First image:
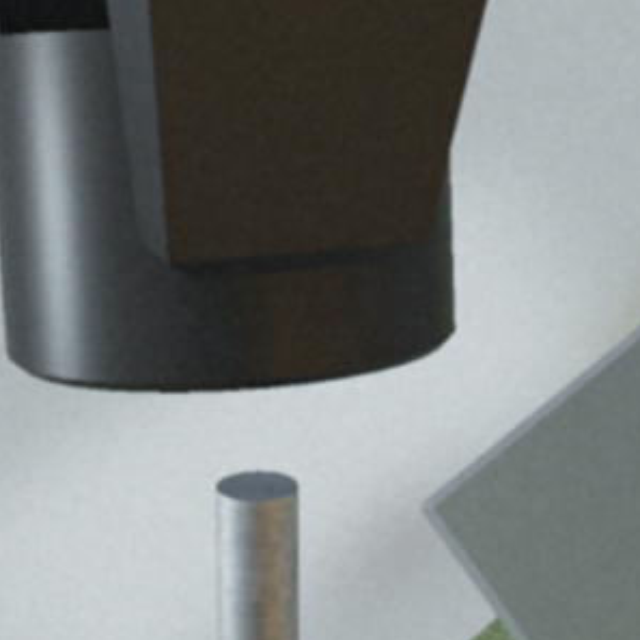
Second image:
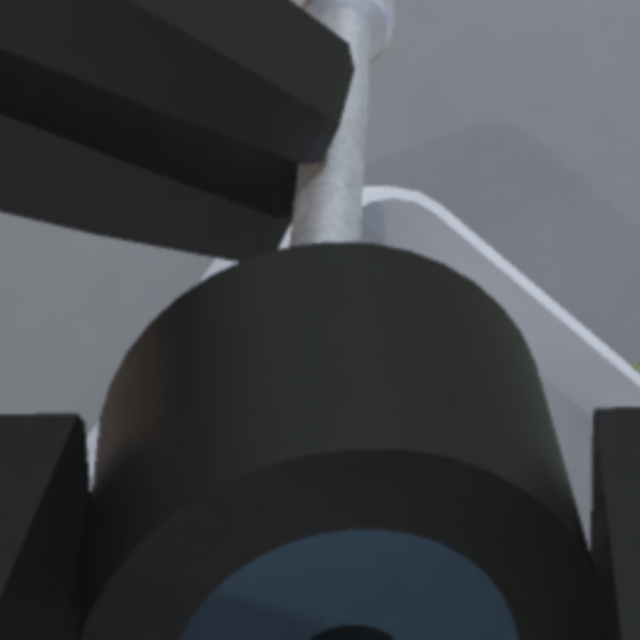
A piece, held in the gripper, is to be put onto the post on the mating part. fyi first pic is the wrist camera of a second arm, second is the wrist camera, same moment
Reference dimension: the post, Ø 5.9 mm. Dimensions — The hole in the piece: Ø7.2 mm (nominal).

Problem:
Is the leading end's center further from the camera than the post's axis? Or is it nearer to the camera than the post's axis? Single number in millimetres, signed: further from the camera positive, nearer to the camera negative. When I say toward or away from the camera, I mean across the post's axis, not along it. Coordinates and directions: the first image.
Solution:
1
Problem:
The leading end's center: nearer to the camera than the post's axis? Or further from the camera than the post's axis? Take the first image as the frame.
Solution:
Further
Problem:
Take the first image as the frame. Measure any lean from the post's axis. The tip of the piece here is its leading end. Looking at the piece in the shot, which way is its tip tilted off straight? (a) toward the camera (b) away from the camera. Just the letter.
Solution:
a
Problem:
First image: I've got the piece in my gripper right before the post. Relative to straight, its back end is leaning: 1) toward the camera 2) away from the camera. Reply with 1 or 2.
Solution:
2
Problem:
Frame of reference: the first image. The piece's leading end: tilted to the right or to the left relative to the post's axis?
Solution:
Right
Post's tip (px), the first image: (257, 485)
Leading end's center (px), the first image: (235, 345)
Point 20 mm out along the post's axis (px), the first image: (254, 206)
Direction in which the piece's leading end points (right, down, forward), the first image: [0.04, 0.99, 0.15]
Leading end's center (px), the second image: (324, 430)
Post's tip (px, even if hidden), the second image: (314, 354)
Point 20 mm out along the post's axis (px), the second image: (297, 549)
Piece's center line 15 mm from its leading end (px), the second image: (338, 592)
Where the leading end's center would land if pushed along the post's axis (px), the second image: (331, 341)
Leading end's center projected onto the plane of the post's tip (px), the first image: (237, 481)
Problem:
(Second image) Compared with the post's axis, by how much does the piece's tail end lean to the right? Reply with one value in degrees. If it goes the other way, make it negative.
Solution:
6.1
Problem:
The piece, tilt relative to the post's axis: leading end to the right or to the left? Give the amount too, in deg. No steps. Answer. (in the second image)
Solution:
Left, 6.1 degrees
